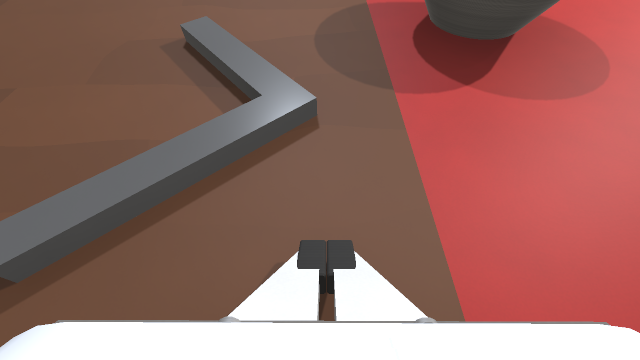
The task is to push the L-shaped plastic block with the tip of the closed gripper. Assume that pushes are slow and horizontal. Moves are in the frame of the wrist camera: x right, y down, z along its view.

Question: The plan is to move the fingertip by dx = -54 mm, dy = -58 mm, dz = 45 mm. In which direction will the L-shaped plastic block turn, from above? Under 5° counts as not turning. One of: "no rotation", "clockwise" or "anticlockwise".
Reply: no rotation
